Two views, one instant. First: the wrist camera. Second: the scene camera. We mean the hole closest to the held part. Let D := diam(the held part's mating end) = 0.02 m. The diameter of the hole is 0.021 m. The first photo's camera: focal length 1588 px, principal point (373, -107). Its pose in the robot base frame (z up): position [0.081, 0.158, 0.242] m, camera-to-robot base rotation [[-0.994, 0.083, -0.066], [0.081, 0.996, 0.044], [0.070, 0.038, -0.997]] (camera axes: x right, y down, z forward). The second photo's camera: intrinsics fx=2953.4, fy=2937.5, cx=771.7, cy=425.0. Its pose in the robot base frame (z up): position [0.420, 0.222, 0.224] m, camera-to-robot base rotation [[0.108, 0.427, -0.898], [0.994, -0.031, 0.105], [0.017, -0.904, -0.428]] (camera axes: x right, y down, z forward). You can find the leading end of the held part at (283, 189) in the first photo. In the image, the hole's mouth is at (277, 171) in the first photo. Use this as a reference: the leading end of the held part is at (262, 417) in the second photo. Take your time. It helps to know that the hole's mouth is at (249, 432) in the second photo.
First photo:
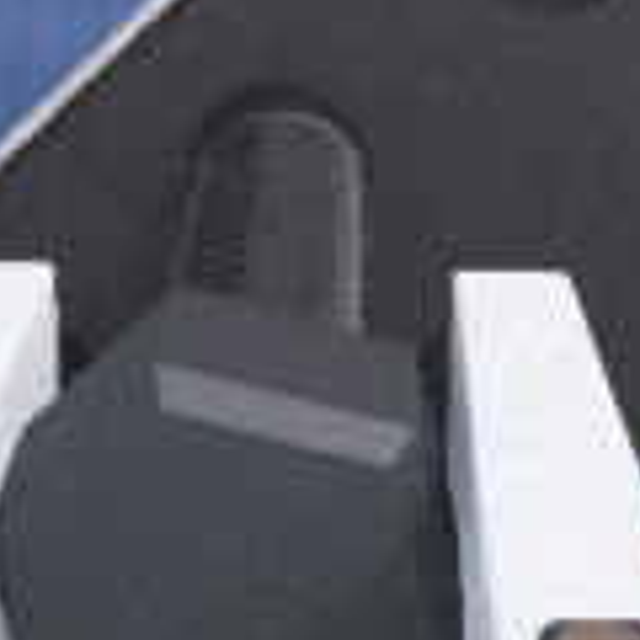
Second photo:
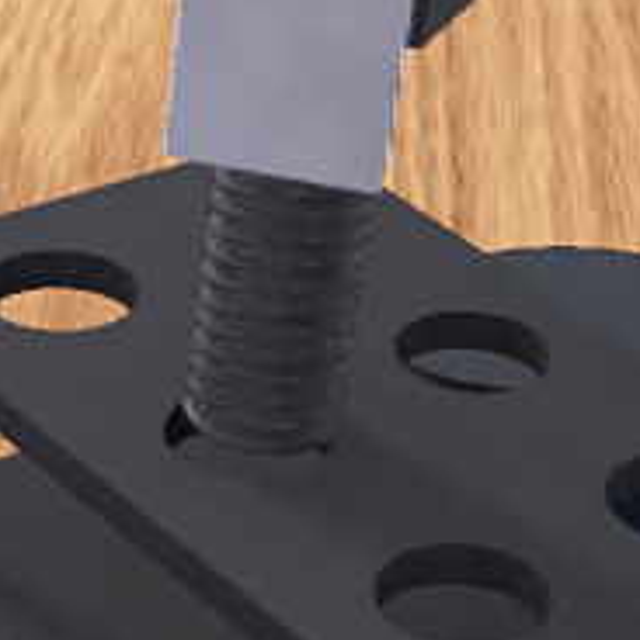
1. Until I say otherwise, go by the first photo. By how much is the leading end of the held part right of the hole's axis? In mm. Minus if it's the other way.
1.3
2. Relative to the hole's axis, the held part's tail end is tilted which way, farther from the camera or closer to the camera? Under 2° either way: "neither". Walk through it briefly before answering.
Tip at (283, 189)
50 mm back along its center line: (249, 437)
If it were straight, that would be at (215, 400)
The difference has a component of 26.0 px farther from the camera
At about 11.51 px/mm, that's 26.0 / 11.51 = 2.3 mm
Its tail end leans asin(2.3 / 50) = 3° that way, so its tip points closer to the camera
=> Farther
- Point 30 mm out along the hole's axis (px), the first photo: (241, 276)
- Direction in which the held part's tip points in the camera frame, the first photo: [0.00, -0.22, 0.98]
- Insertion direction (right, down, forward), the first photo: [0.05, -0.16, 0.99]
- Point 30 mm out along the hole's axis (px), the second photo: (260, 223)
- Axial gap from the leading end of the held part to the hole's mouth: 1.9 mm
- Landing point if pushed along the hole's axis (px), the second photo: (261, 430)
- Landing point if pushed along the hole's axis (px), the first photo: (285, 183)
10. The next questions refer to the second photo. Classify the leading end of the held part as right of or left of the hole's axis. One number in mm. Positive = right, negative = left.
1.5
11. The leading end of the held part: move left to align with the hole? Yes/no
Yes
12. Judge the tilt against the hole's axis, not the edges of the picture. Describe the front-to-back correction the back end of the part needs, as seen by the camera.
Leaning toward the camera
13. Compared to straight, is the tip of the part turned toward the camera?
Yes
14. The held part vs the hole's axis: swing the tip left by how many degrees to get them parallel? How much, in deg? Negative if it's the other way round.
-4
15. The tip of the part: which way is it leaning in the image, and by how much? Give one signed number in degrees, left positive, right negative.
4°
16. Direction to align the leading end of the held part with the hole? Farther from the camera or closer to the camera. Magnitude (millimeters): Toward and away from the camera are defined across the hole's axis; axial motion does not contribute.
Closer, 0.7 mm
